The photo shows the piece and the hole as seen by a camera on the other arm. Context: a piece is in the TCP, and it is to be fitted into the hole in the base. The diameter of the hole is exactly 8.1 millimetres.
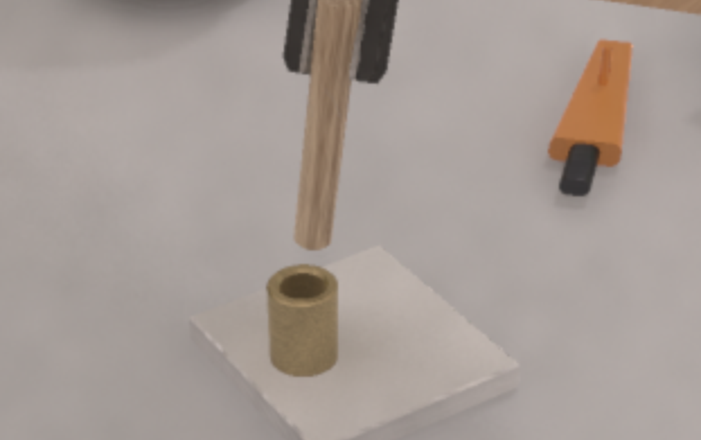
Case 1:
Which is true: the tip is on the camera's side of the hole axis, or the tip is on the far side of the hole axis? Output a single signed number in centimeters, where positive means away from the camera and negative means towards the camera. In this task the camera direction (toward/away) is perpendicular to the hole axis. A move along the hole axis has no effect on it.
0.37
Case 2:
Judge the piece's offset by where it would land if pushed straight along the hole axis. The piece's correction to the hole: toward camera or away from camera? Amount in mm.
Toward camera, 3.7 mm.
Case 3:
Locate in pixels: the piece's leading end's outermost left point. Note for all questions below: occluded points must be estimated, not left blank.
[297, 241]
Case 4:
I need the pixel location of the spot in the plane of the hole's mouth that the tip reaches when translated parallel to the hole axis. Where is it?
[312, 271]
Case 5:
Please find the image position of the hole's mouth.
[302, 283]
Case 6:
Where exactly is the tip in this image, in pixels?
[312, 242]
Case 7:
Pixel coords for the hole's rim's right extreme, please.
[325, 283]
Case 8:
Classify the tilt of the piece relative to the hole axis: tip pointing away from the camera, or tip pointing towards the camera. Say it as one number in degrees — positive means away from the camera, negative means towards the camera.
0
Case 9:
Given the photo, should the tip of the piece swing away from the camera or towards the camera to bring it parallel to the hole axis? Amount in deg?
0°
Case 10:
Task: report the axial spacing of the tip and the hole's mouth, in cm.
0.59
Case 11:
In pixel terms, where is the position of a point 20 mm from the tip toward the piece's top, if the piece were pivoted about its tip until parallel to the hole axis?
[310, 137]
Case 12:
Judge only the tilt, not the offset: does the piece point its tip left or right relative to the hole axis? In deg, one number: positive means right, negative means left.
-7
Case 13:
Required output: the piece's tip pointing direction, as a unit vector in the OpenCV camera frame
[-0.07, 0.68, 0.73]
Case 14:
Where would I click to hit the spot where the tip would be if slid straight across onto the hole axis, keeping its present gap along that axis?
[301, 254]
